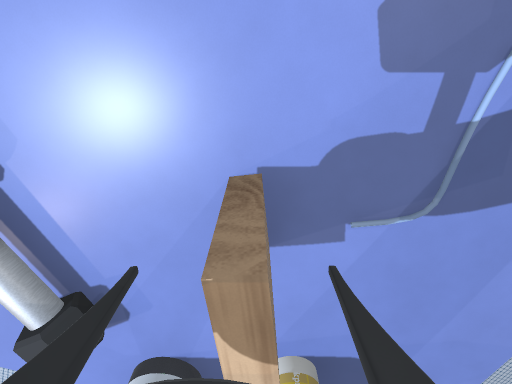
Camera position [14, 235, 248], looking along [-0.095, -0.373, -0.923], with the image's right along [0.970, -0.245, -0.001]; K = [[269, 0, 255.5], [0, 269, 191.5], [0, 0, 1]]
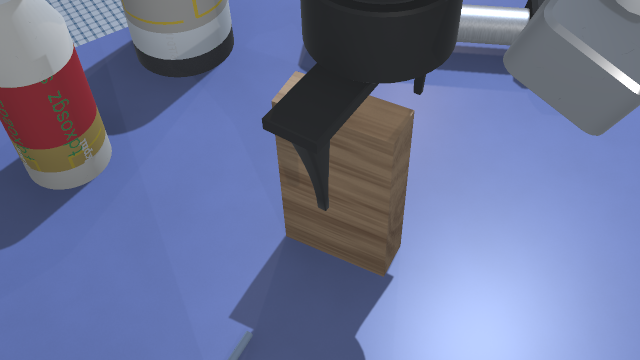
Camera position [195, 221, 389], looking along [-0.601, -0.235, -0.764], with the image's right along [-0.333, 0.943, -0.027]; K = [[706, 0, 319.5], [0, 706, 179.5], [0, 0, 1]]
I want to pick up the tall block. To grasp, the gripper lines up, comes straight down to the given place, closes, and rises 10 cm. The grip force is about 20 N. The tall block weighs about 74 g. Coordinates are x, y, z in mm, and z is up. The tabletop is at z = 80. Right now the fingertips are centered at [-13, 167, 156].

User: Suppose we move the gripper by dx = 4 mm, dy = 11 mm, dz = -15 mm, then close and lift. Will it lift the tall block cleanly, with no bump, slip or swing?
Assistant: Yes

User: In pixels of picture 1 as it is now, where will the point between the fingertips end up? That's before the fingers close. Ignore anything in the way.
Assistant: [237, 226]

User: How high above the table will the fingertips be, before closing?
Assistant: 61 mm
